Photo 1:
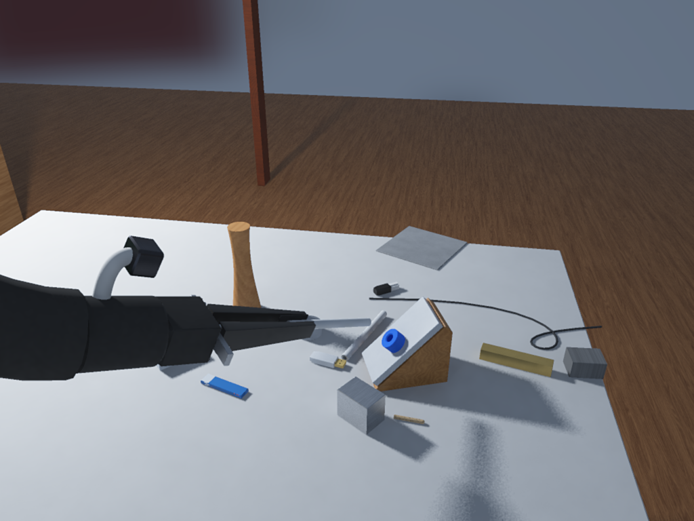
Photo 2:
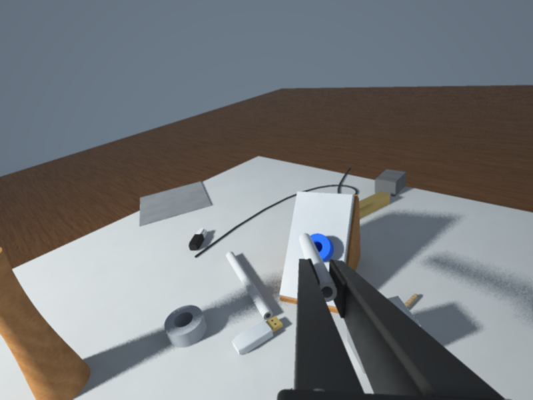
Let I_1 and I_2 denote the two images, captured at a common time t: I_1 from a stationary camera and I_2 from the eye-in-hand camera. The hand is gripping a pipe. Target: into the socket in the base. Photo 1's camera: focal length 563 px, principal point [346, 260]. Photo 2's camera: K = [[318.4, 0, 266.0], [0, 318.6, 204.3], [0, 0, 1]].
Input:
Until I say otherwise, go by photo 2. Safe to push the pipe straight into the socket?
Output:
No. Swing the pipe's tail end 20 degrees to the left and 24 degrees toward the top of the picture, pivoting on its leading end. Then guide it straight in.
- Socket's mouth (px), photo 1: [389, 337]
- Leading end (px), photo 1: [368, 321]
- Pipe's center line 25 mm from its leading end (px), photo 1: [352, 322]
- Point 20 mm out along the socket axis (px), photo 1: [378, 329]
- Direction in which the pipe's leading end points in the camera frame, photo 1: [0.74, 0.04, 0.68]
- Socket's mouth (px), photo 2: [316, 246]
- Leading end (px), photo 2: [305, 239]
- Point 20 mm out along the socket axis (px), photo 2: [311, 242]
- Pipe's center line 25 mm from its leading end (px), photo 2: [308, 246]
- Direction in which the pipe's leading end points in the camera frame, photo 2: [0.03, -0.11, 0.99]
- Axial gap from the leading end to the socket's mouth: 38.1 mm
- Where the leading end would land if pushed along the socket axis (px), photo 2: [316, 246]
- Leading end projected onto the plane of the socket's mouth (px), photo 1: [389, 337]
